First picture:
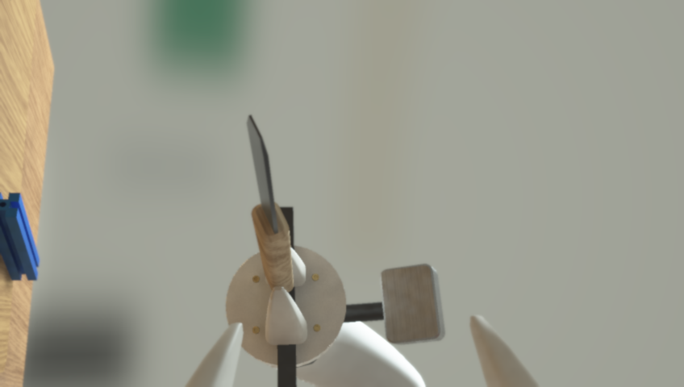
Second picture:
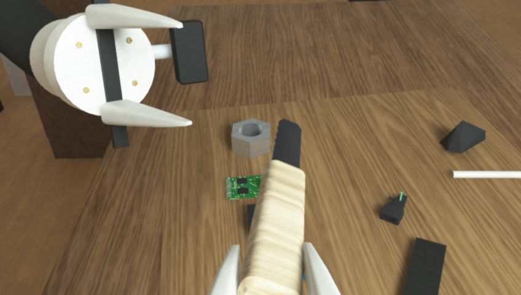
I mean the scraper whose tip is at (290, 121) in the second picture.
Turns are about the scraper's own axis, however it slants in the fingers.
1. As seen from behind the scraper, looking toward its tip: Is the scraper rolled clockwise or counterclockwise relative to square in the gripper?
clockwise

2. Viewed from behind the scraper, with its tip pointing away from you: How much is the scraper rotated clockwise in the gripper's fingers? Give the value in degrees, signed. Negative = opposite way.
23.3

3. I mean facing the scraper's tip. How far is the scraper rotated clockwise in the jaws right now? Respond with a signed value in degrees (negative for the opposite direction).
-23.3

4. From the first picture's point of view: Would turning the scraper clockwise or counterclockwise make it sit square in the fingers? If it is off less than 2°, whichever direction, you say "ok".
clockwise

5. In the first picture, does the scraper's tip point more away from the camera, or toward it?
toward
